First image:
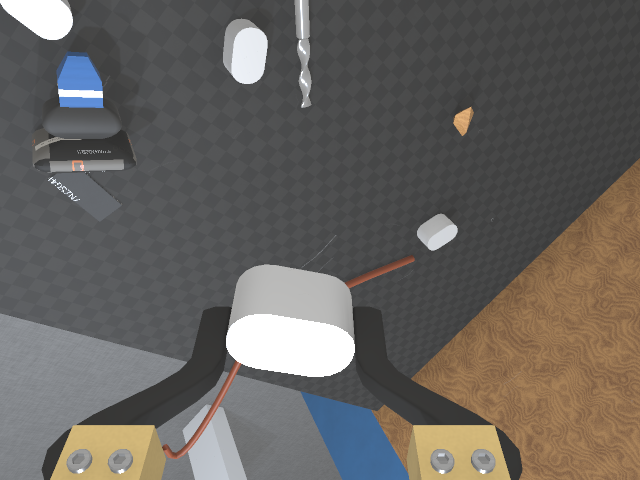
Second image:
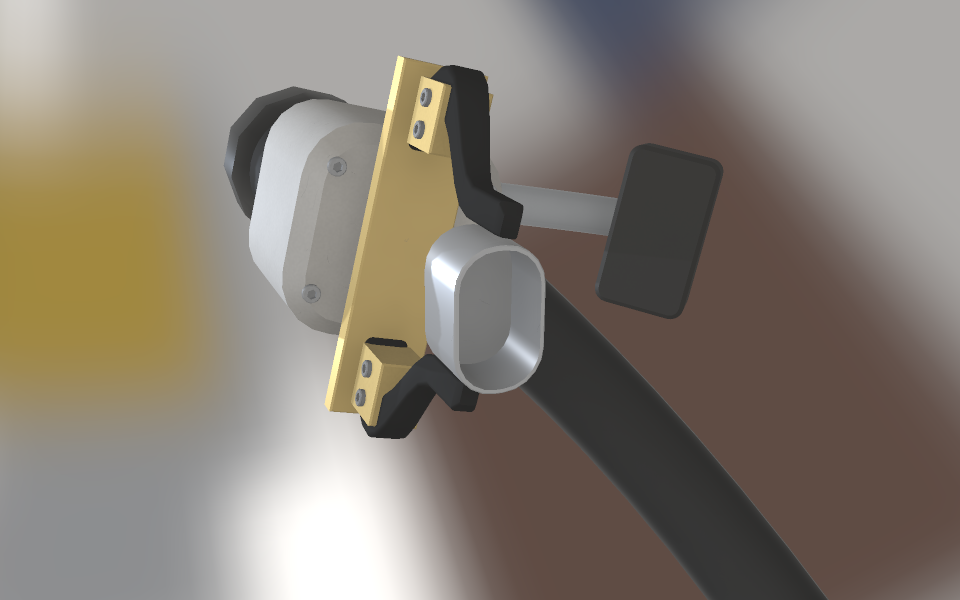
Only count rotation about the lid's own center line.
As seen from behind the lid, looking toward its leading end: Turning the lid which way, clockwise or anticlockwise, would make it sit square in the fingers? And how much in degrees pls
Anticlockwise, 13°
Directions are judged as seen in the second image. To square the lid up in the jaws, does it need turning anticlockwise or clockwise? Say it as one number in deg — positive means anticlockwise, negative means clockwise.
-13
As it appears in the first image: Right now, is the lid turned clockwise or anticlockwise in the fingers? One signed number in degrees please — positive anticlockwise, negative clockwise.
-13
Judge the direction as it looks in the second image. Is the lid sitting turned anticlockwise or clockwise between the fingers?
Anticlockwise
